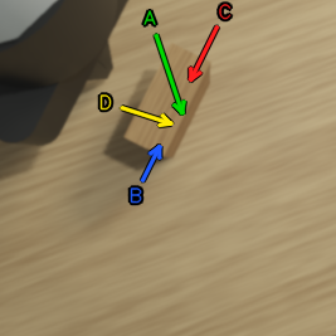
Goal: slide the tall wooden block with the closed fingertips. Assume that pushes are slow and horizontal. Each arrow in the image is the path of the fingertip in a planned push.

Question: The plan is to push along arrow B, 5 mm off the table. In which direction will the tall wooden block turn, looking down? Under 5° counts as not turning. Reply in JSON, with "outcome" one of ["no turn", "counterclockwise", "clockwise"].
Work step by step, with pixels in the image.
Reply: The push goes from (142, 180) to (159, 146).
In the image, it goes mostly up.
The center of mass is at (172, 107). Projected to the push's height, it's at (176, 112).
The push's line passes through the center of mass.
Pushing up, through the center of mass, slides it with almost no turn.
Answer: {"outcome": "no turn"}
